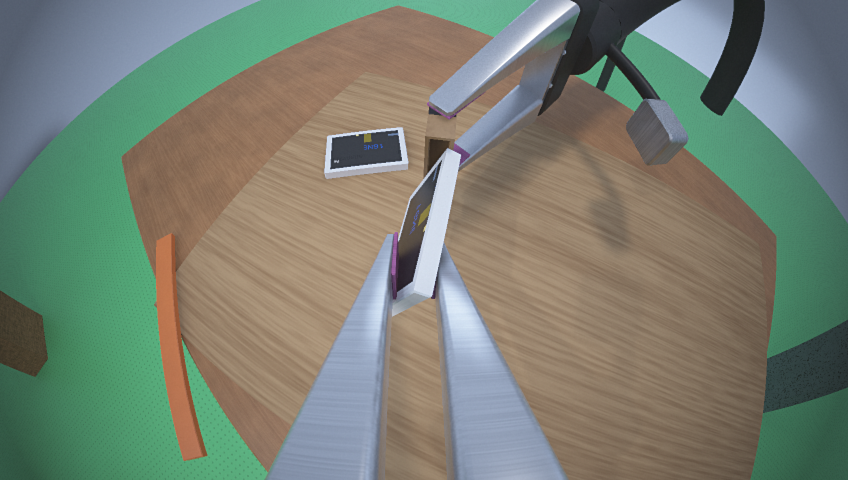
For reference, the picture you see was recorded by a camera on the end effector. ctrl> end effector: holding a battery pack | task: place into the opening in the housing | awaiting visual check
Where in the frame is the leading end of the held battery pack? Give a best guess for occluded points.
(433, 177)

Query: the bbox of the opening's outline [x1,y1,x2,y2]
[426, 139, 449, 196]

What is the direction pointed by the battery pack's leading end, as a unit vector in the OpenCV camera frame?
[0.22, -0.87, 0.44]

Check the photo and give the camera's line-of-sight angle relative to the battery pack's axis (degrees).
51°

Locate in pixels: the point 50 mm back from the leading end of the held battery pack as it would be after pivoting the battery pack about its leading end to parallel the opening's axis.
(422, 267)

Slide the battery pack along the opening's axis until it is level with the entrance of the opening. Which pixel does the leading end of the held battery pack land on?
(433, 173)

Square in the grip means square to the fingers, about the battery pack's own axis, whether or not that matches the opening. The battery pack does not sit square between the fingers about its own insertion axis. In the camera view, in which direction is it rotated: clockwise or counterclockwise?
Clockwise

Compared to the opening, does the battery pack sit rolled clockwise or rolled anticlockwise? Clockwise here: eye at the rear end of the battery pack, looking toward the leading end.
Clockwise

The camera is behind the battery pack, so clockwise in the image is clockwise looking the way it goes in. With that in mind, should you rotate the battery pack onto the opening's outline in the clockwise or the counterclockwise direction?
Rotate it in the counterclockwise direction.

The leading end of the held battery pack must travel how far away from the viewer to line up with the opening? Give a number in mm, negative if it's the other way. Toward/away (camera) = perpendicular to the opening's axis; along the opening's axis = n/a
-2.6

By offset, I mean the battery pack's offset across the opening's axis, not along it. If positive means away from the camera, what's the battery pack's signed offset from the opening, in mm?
+2.6 mm

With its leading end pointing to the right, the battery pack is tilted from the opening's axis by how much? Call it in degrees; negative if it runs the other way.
6

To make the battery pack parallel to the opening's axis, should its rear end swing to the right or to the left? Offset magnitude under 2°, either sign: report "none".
Right

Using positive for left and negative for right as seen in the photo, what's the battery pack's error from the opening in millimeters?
+1.5 mm

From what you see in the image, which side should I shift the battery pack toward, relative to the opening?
The right

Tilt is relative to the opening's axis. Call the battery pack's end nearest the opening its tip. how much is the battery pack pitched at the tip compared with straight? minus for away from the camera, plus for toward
-6°

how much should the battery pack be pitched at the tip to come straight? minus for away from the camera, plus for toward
+6°
